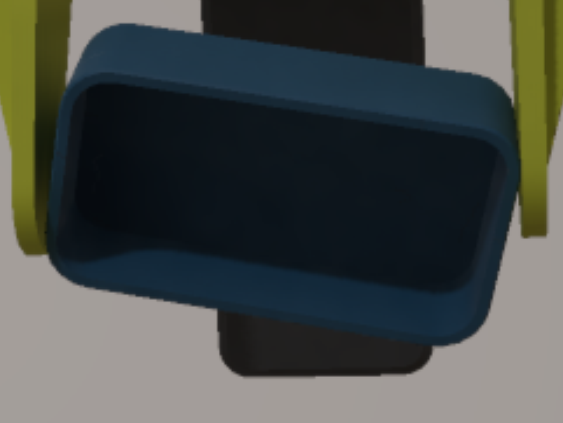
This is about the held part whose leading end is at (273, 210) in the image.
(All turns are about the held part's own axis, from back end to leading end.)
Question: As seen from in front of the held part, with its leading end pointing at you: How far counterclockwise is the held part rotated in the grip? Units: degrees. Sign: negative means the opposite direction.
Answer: -13

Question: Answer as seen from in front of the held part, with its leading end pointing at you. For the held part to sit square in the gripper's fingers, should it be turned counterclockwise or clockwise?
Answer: Counterclockwise

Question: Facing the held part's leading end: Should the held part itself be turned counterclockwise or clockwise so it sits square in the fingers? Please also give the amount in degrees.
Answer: 13° counterclockwise
